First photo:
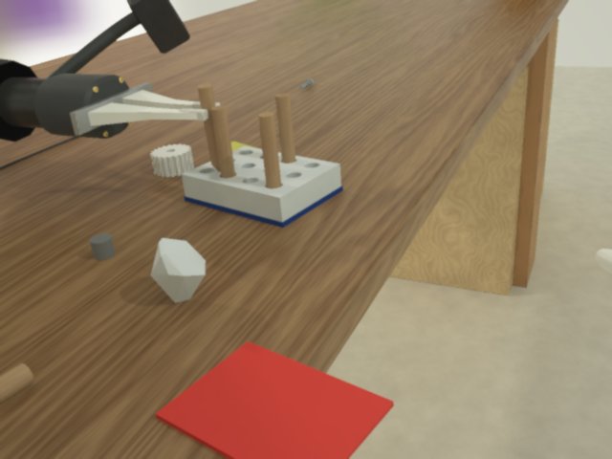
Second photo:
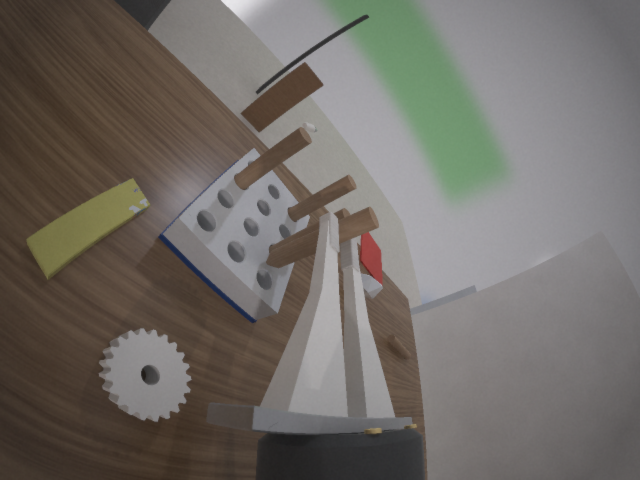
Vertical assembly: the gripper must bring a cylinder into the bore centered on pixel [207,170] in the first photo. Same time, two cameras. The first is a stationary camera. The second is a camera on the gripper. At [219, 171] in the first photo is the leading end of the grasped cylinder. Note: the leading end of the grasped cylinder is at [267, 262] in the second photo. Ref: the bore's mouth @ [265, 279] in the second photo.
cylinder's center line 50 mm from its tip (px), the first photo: [209, 116]
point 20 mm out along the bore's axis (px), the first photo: [203, 148]
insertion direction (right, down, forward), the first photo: [0.08, 0.89, 0.44]
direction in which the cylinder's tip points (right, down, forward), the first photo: [0.10, 0.87, 0.48]
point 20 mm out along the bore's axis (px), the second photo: [288, 269]
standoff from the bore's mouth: 0.2 mm
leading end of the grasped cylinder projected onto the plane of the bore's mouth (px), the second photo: [267, 262]
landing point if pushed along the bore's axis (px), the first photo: [219, 171]
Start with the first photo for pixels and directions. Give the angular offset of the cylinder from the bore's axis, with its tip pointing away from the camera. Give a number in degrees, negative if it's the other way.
2.2
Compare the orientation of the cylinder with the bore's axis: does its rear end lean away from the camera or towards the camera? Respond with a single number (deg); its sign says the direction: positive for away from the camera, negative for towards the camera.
-2.2
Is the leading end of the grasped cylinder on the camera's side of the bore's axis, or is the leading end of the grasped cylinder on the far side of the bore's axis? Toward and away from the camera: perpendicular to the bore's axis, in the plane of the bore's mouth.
camera's side
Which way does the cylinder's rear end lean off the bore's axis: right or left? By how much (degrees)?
left, 1.7°
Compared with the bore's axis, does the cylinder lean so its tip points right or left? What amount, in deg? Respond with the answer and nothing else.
right, 1.7°
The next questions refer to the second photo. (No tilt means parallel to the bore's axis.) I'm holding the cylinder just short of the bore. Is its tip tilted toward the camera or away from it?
Toward the camera.
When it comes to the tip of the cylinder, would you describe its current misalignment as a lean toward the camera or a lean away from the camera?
Toward
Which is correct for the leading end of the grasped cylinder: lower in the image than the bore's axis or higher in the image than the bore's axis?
higher
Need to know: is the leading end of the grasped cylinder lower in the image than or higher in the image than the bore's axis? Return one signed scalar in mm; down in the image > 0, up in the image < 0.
-9.0
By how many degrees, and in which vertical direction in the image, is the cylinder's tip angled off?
2.1° up
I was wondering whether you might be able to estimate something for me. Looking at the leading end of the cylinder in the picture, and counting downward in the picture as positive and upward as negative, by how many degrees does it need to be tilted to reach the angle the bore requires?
+2.1°
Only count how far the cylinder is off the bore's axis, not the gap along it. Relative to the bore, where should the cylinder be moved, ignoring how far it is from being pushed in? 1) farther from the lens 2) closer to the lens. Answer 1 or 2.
2
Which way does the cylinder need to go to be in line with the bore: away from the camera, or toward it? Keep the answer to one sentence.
It needs to go toward the camera.
